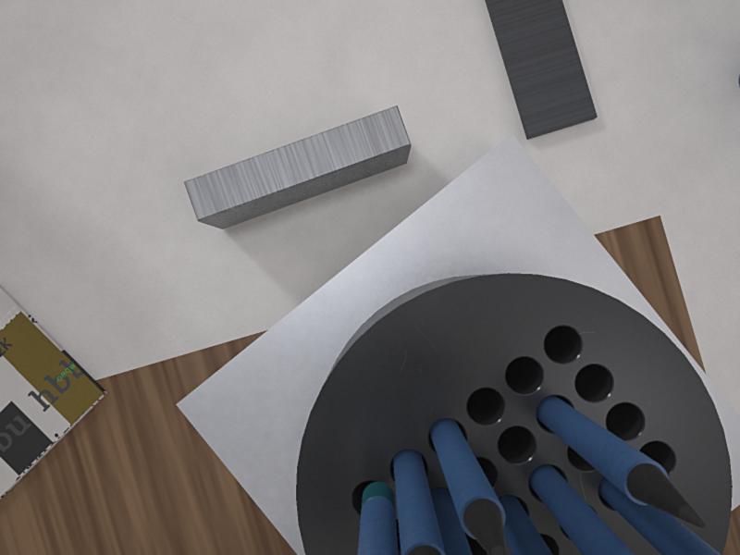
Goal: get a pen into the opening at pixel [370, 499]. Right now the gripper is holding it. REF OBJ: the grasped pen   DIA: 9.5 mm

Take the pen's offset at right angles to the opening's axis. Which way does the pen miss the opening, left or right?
right
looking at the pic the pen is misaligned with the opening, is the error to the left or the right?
to the right
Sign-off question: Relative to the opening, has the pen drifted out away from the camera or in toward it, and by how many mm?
In toward the camera, 5.1 mm
